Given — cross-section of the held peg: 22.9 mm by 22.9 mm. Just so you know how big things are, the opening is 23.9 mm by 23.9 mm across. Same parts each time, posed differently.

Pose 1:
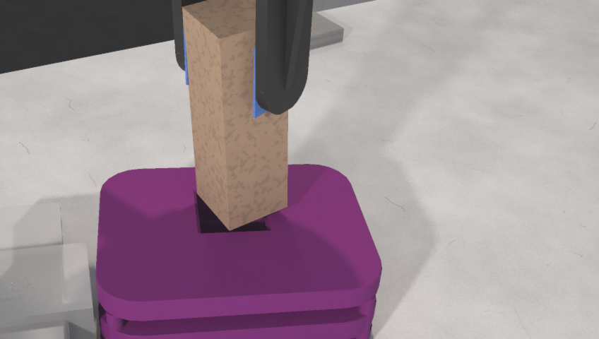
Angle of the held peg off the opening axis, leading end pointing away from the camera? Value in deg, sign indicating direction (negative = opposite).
+4

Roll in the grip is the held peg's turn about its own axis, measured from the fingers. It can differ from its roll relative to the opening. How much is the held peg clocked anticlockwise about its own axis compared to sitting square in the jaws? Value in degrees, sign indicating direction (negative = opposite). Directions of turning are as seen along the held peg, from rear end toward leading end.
-17

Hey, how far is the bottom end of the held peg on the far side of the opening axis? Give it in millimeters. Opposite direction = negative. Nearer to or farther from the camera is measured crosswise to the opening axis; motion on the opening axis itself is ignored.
+0.6

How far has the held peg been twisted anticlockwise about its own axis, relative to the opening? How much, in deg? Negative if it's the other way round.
+24
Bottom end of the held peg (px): (241, 200)
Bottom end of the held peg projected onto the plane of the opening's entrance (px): (241, 208)
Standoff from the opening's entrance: 3.5 mm

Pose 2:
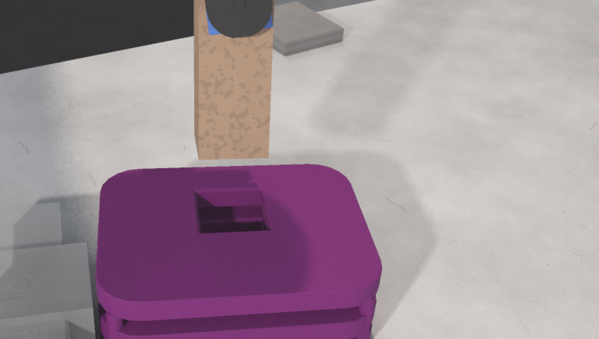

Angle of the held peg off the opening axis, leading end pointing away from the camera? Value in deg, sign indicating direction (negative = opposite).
-10

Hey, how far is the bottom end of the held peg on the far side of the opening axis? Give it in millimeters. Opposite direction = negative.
+5.7

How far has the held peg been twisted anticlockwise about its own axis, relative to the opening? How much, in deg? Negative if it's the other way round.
0
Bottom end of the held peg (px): (230, 146)
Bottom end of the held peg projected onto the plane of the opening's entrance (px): (228, 199)
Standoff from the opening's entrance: 22.4 mm

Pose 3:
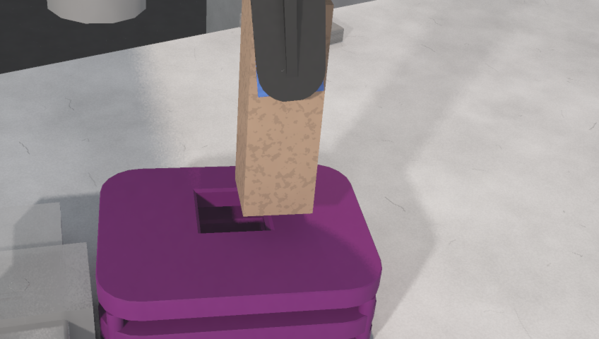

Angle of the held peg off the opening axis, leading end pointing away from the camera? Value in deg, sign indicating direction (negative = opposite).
-2

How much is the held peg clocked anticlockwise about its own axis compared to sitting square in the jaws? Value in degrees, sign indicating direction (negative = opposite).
+2

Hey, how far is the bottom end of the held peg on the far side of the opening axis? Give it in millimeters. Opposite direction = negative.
-5.4

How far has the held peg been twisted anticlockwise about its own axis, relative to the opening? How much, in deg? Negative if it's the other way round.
0
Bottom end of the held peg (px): (272, 195)
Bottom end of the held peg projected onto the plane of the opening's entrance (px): (270, 220)
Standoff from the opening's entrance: 10.6 mm

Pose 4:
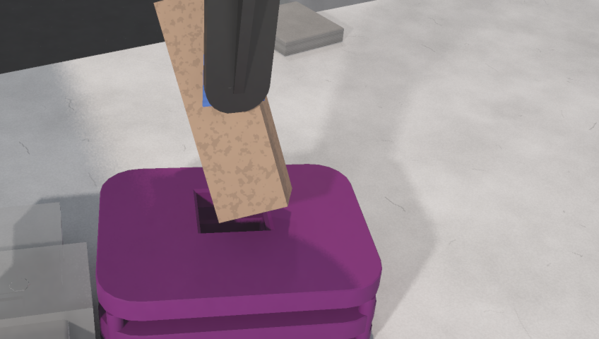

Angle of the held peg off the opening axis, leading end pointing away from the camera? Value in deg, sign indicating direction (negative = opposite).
-22

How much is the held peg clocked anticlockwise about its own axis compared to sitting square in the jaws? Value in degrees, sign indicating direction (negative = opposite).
-12

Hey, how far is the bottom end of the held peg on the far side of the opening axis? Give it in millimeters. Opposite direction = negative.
-9.3

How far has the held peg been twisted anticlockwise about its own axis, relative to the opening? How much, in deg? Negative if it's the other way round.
-11
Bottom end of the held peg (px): (256, 205)
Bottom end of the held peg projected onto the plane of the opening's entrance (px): (255, 226)
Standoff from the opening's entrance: 9.1 mm

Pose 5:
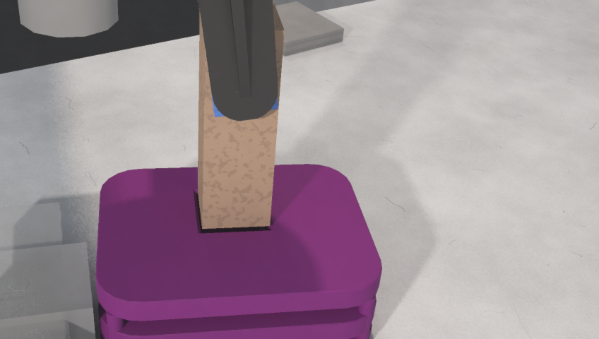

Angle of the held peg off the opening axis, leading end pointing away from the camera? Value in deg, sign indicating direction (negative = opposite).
0

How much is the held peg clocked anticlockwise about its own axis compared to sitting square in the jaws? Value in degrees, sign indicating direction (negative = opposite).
0

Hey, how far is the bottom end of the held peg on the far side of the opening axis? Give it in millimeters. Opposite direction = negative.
0.0

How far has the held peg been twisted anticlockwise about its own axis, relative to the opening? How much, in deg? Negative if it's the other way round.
0
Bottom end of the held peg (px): (232, 207)
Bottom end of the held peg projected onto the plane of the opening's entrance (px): (232, 209)
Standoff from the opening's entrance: 0.8 mm

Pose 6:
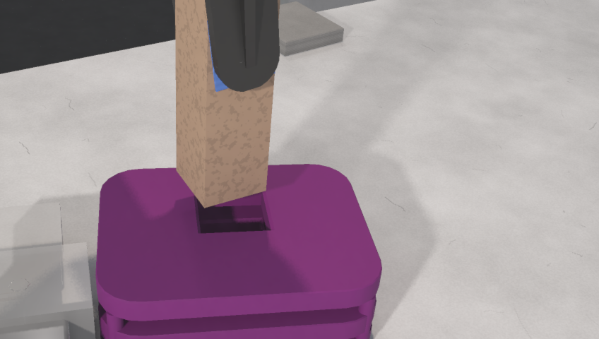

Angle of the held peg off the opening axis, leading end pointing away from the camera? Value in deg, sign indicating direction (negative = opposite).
+2

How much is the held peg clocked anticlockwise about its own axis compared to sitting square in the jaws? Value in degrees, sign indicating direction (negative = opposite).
+2

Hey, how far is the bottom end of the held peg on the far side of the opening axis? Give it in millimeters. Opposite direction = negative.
+1.0

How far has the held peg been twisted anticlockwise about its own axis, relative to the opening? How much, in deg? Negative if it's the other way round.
+21
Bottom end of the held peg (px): (220, 180)
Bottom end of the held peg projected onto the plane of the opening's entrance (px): (219, 206)
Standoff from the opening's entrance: 11.2 mm

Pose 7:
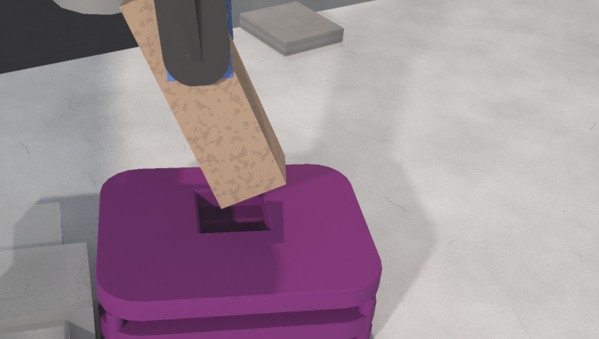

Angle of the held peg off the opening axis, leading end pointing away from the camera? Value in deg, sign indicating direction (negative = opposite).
-9

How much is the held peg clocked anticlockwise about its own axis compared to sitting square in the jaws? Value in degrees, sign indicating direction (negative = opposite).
+2

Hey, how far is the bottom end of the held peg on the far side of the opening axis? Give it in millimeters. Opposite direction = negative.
-3.1

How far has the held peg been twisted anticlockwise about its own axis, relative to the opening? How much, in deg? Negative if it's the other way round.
-6
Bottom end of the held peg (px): (254, 181)
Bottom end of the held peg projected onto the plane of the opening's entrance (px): (252, 215)
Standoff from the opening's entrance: 14.3 mm

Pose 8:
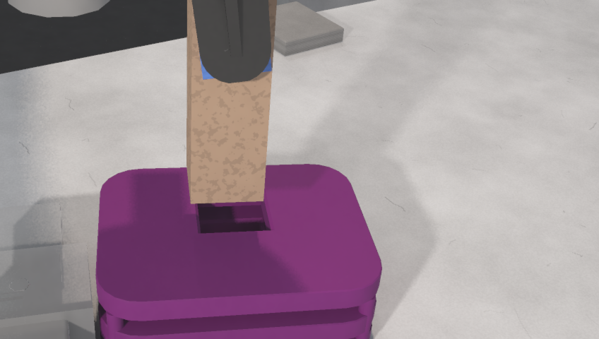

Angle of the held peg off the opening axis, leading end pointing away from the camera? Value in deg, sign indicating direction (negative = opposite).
-1

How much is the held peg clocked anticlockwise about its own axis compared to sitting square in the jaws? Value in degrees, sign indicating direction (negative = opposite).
0

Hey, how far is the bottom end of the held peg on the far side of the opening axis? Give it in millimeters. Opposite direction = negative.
-10.6

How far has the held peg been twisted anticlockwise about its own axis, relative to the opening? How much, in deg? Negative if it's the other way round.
0
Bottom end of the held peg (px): (223, 182)
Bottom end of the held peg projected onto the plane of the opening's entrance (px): (222, 227)
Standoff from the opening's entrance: 18.6 mm
